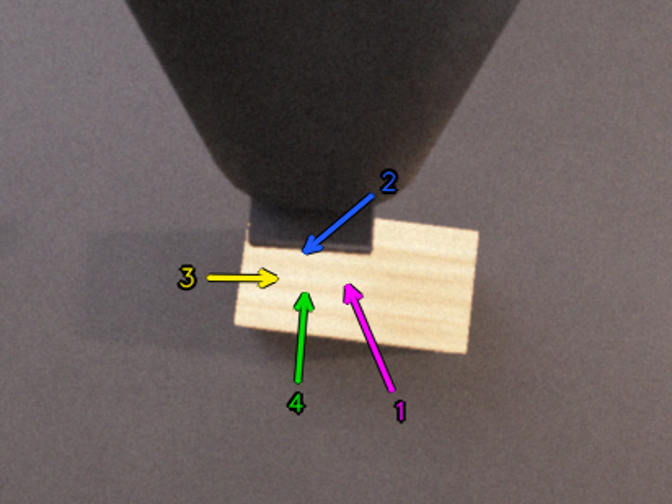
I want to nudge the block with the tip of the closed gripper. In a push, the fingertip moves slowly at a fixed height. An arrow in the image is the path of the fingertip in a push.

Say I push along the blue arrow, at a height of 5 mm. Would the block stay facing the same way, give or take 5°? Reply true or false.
false
